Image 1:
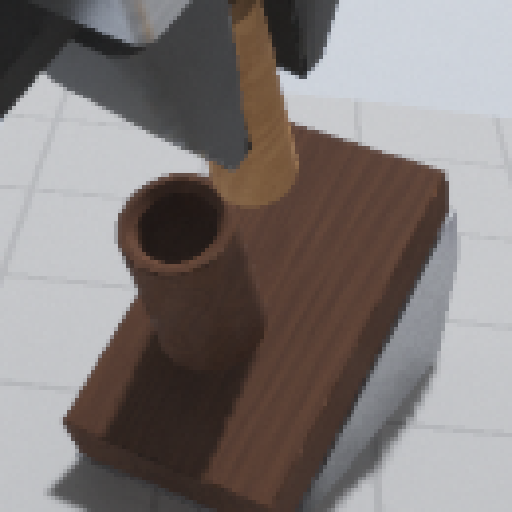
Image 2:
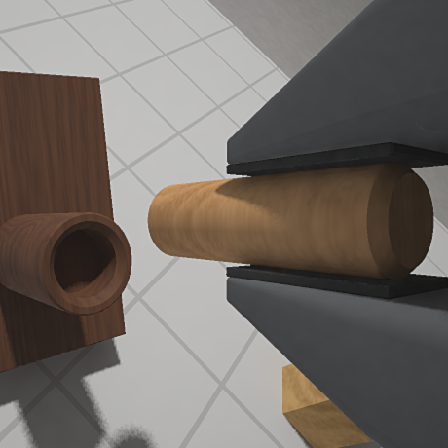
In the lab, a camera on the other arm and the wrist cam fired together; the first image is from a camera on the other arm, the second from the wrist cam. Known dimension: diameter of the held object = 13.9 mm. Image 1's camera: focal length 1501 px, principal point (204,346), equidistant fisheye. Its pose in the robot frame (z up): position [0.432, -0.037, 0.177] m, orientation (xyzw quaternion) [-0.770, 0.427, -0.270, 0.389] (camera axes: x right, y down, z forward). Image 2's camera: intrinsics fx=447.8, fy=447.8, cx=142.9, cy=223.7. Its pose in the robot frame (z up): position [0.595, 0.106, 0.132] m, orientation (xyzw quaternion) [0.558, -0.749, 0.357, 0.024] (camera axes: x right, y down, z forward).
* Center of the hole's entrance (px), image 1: (175,222)
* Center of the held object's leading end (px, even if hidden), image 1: (256,175)
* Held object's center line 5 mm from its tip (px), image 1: (251,157)
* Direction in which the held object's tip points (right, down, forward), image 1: [0.18, 0.48, 0.86]
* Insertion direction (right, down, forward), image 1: [0.18, 0.48, 0.86]
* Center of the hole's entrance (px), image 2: (89,263)
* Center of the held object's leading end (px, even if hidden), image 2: (172,220)
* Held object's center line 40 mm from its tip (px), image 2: (374,220)
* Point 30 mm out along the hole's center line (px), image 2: (186,280)
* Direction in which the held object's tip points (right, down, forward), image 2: [-0.57, -0.01, 0.82]
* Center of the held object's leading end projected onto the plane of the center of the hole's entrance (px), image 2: (141,220)
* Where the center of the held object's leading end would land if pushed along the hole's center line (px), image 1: (266,213)
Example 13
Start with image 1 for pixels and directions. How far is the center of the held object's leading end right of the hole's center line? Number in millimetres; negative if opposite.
14.8
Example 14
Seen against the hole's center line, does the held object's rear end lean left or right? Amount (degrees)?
0°
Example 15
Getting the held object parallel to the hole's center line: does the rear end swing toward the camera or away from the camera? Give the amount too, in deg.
0°
